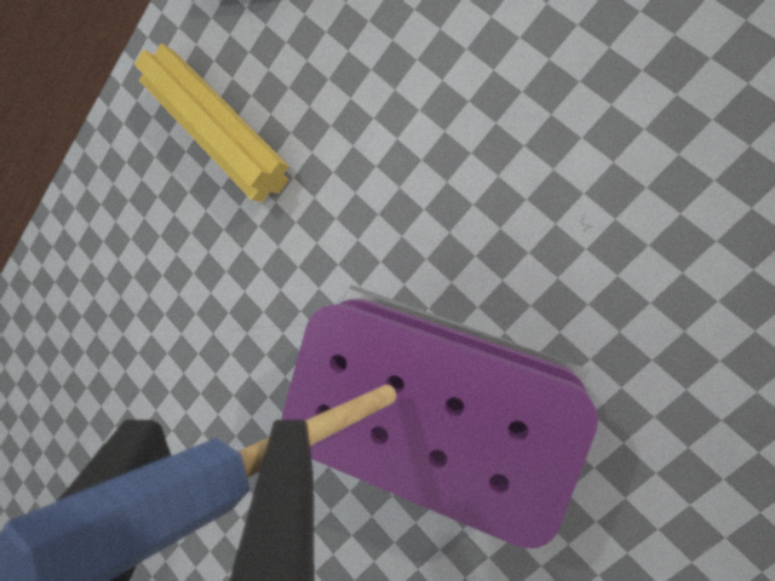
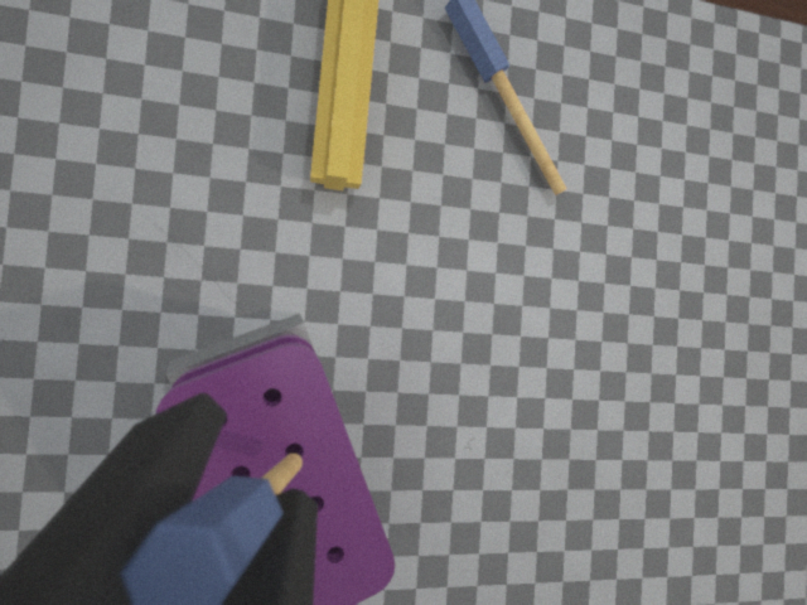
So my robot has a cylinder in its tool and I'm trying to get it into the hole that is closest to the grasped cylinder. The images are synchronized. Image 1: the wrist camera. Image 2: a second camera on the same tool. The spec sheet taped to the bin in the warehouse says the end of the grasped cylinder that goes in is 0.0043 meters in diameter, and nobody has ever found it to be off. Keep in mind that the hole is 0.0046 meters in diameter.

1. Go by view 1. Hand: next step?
Tilt the cylinder's tail end 18° right, pivoting on its leading end. Shift the cylinder 0.6 mm up in the image. Then guide it straight in.
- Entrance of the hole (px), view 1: [394, 384]
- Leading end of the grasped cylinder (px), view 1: [387, 394]
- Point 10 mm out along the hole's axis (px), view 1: [384, 396]
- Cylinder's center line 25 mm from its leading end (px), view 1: [314, 429]
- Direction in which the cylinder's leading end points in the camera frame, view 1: [0.53, -0.08, 0.84]
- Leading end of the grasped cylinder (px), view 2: [292, 463]
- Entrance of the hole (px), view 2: [294, 452]
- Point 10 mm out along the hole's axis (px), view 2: [296, 468]
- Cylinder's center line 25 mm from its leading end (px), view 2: [272, 483]
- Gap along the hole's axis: 6.2 mm
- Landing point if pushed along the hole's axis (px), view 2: [291, 453]
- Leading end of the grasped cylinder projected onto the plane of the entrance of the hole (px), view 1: [394, 387]

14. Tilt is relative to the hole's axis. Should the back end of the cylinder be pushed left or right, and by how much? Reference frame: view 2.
Right, 9°

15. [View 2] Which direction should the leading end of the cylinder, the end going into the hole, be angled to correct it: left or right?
left
